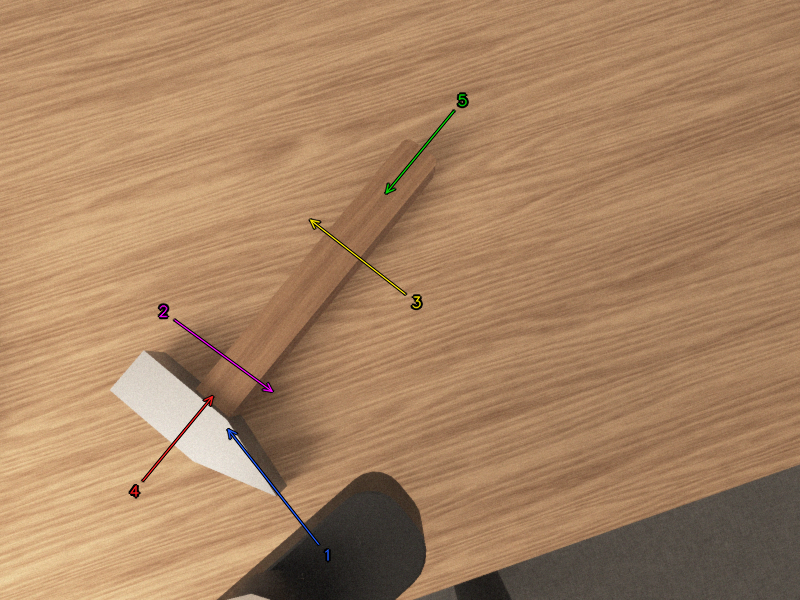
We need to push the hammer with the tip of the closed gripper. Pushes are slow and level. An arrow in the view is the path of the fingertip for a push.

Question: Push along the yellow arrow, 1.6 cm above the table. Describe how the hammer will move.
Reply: It slides, and turns counterclockwise by about 20° (seen from above).
